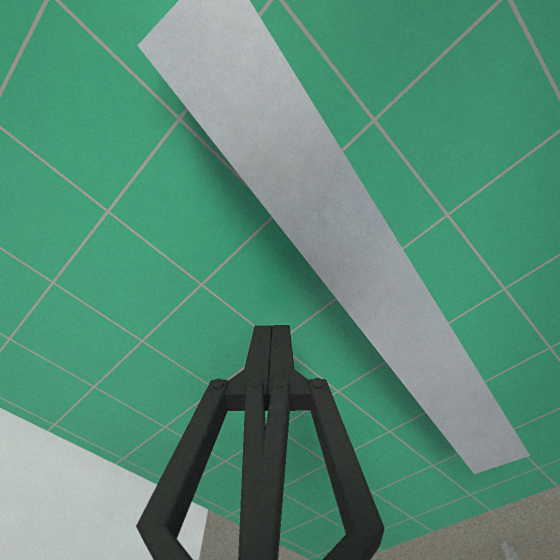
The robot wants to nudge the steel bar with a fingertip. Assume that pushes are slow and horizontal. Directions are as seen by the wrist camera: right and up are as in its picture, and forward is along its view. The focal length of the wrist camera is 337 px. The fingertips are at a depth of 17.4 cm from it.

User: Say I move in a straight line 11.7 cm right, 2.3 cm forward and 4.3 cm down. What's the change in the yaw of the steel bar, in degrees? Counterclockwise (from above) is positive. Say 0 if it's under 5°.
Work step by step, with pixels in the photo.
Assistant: The push goes from (272, 332) to (473, 400).
In the photo, it goes mostly right.
The center of mass is at (390, 301).
The push's line passes below the center of mass.
Pushing right, below the center of mass, turns it counterclockwise.
Answer: 11

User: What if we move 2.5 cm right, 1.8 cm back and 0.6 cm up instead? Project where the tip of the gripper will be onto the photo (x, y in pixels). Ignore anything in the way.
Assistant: (324, 325)

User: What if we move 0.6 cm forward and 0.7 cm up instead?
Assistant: (272, 317)

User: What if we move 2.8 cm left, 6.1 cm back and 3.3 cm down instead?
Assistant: (184, 459)

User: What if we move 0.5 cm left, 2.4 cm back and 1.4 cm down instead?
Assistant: (259, 373)
